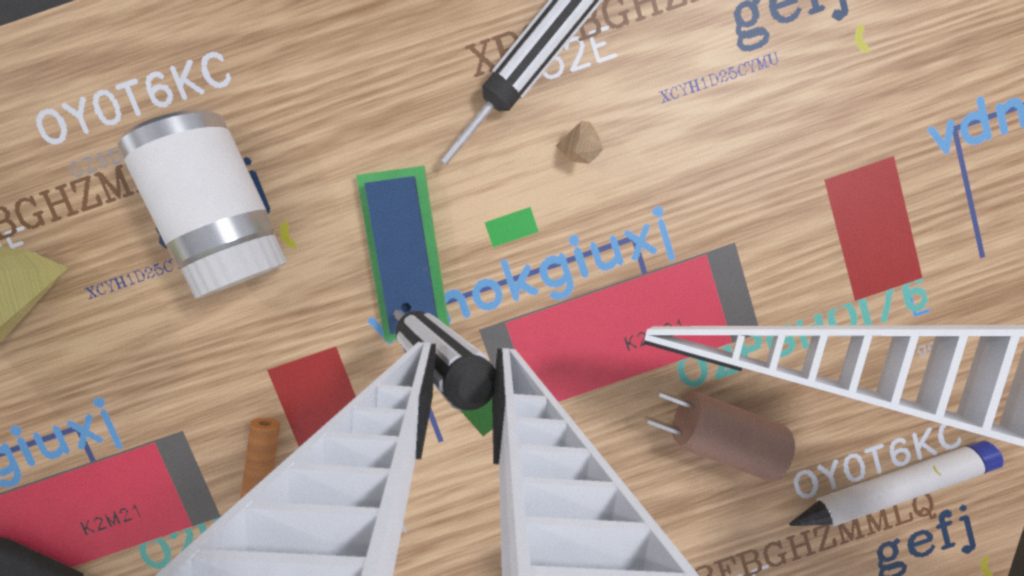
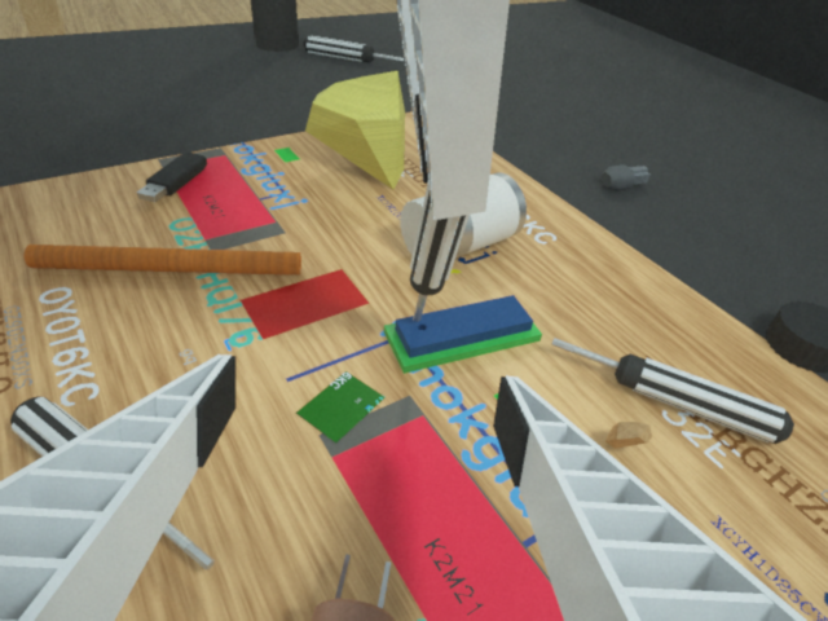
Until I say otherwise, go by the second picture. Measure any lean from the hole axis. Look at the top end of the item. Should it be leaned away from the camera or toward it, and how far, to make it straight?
Away from the camera, 19 degrees
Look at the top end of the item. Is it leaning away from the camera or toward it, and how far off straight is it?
Toward the camera, 19 degrees
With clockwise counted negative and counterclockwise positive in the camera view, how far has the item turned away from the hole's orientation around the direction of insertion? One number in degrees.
-13°
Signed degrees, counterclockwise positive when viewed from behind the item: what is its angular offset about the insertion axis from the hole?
-13
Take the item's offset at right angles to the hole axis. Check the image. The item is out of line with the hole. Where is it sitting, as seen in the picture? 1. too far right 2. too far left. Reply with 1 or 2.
2
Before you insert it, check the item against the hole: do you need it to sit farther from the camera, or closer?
Closer
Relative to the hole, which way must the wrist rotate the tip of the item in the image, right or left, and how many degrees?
Right, 5 degrees
